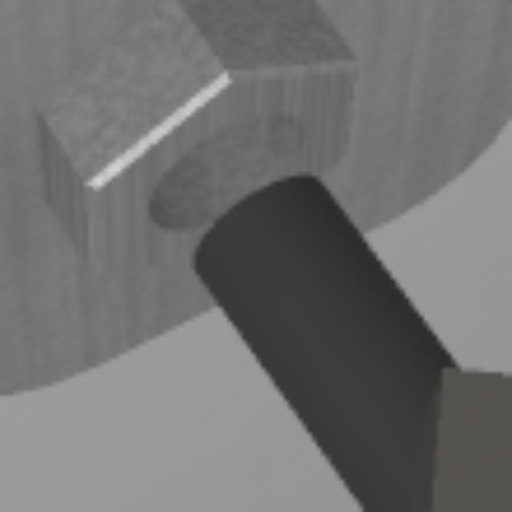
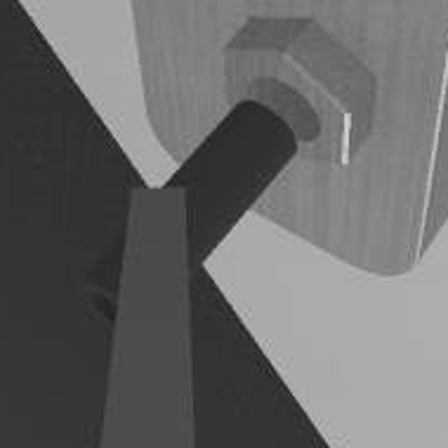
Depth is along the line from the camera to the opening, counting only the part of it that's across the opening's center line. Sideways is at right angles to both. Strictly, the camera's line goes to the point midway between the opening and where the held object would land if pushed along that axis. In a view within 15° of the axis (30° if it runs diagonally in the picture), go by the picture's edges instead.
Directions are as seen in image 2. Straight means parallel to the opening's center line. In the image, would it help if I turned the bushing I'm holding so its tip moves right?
No
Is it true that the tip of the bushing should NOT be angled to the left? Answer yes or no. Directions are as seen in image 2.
no
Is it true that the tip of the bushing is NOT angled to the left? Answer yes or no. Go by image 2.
yes
